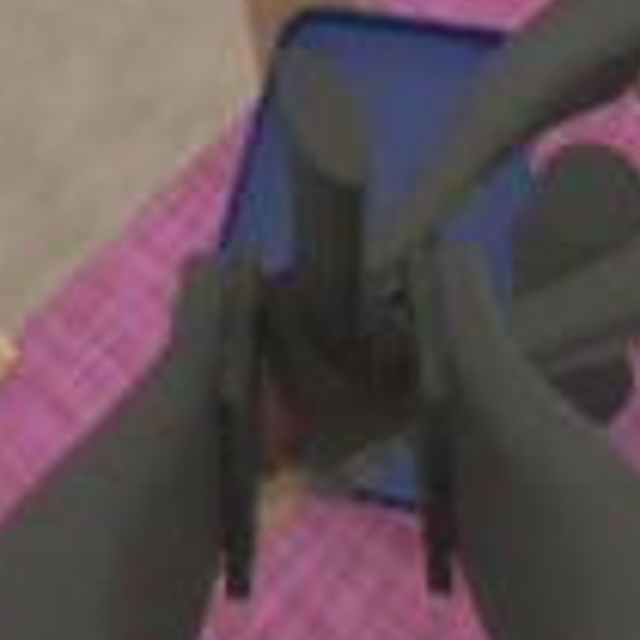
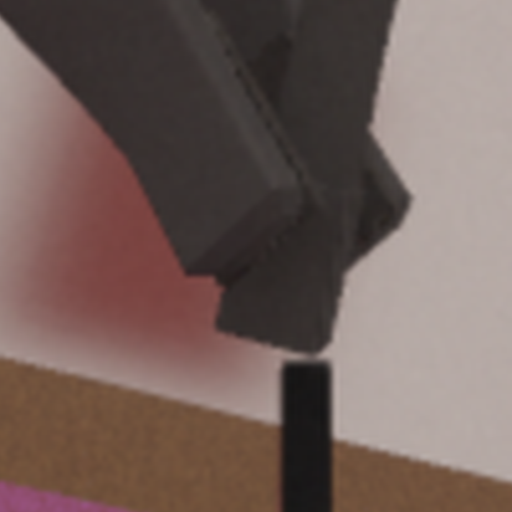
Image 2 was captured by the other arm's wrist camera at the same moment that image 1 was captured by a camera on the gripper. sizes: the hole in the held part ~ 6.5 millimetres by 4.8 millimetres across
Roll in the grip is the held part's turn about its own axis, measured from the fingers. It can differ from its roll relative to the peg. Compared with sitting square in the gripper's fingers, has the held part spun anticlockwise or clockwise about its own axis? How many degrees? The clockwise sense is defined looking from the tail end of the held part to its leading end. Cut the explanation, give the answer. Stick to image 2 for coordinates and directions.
Anticlockwise, 25°
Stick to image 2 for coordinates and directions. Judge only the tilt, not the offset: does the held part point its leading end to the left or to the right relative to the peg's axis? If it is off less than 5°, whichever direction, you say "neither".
Left
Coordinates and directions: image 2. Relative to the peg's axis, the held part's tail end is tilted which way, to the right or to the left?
Right
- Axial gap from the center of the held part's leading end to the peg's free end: 3 mm
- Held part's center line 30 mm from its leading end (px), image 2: (329, 90)
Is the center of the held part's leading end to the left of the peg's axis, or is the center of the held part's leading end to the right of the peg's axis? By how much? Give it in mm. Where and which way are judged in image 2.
Left, 4 mm
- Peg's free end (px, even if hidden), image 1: (311, 365)
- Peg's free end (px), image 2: (306, 360)
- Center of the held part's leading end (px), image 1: (334, 394)
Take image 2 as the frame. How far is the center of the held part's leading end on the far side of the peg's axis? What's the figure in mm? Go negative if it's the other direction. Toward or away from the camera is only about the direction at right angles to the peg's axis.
0
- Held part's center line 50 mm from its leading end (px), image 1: (323, 149)
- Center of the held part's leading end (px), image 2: (273, 337)
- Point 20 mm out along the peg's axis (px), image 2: (306, 191)
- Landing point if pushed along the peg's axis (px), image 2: (273, 360)
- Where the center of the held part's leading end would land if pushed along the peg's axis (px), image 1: (331, 400)
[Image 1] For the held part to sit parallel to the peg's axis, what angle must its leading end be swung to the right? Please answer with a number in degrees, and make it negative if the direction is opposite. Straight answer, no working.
-8
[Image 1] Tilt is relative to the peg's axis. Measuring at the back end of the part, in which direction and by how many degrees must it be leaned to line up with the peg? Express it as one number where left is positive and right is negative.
-8°
